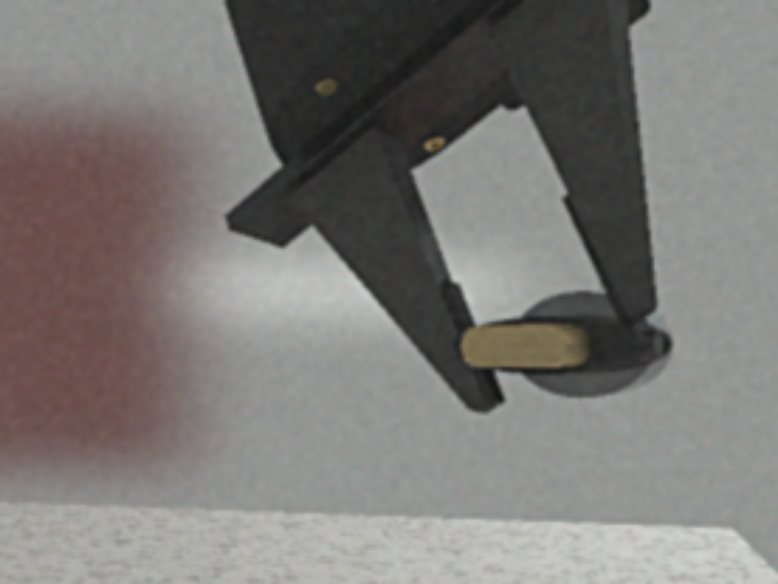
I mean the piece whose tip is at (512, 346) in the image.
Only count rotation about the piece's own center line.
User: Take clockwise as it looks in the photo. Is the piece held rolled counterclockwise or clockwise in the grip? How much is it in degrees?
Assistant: 29 degrees clockwise

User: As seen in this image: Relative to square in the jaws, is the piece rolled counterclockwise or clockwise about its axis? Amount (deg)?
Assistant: 29 degrees clockwise
